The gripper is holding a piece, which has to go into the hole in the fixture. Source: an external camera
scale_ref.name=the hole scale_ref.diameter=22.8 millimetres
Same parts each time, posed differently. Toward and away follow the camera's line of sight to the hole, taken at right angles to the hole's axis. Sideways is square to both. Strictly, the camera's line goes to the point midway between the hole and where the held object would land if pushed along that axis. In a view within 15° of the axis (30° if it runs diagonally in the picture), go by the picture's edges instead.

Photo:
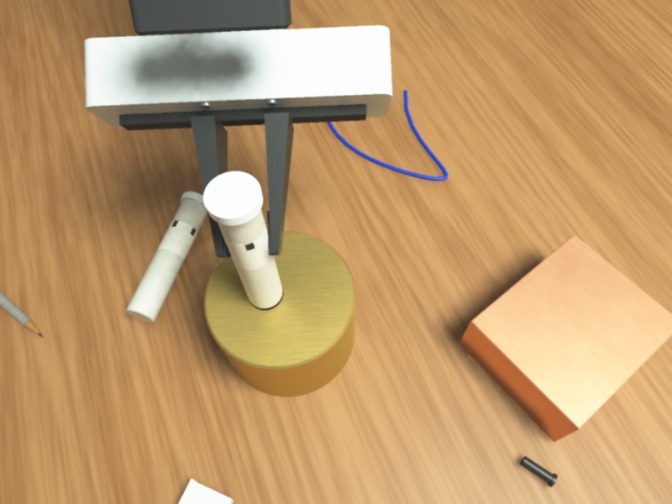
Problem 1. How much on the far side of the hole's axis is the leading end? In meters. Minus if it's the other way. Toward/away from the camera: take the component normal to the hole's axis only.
0.0000
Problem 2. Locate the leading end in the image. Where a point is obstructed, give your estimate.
(265,293)
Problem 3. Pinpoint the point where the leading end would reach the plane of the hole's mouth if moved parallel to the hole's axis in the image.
(265,294)

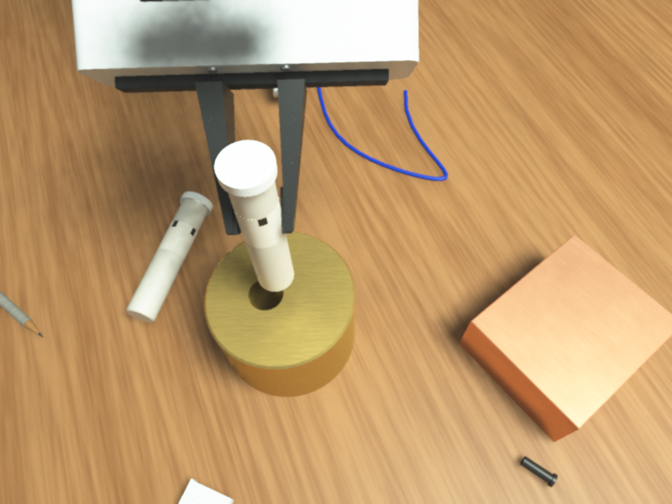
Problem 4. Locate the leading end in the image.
(276,275)
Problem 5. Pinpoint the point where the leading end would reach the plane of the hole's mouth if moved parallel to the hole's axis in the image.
(280,290)

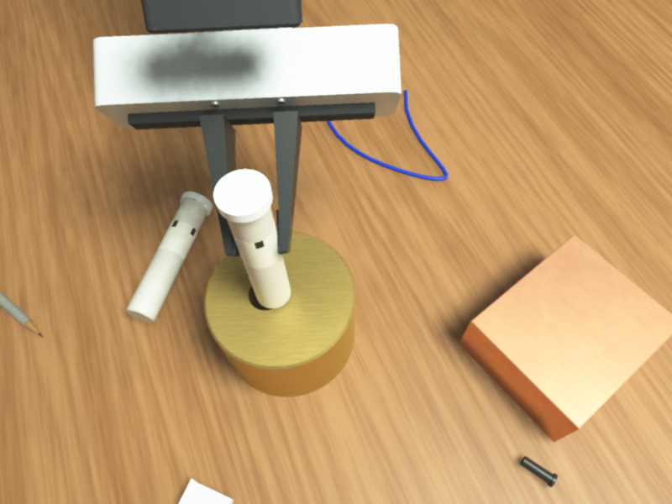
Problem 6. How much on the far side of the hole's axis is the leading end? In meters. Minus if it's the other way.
-0.0021
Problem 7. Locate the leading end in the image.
(273,293)
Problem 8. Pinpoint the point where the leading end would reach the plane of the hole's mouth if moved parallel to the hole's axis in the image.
(274,294)
